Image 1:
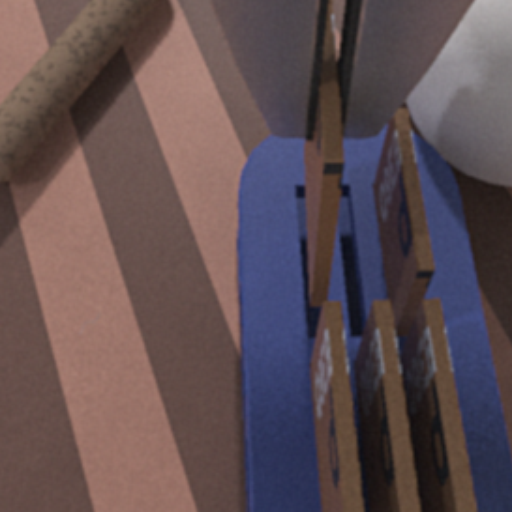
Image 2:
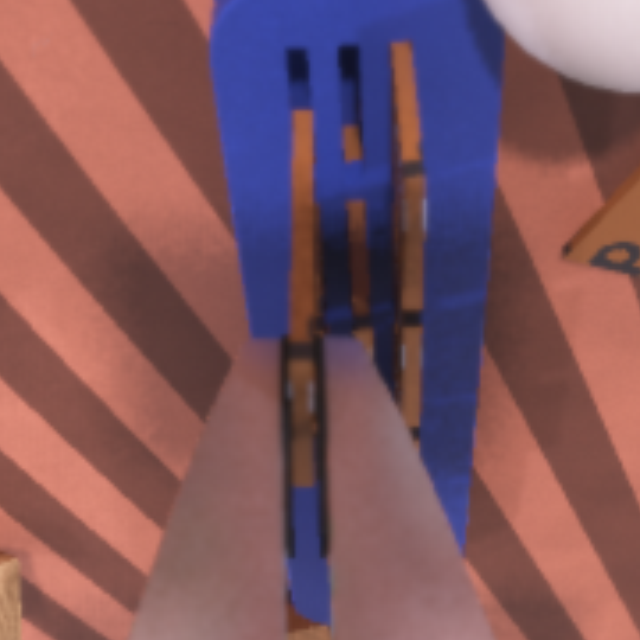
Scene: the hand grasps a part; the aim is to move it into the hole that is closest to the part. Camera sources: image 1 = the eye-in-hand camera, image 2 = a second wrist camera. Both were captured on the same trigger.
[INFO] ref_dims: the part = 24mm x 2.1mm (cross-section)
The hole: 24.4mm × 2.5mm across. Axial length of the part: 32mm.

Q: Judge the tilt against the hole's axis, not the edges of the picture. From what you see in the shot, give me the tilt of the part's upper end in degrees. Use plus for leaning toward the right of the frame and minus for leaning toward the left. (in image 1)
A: -2°
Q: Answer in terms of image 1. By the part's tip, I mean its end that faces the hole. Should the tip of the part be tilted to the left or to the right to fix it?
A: The tip should be tilted to the left.
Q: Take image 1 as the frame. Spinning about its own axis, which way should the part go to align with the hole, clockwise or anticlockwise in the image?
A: It should go anticlockwise.
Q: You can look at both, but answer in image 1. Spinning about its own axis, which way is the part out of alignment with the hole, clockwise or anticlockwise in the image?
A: It's out clockwise.
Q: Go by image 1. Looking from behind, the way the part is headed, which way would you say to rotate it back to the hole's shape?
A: Counterclockwise.
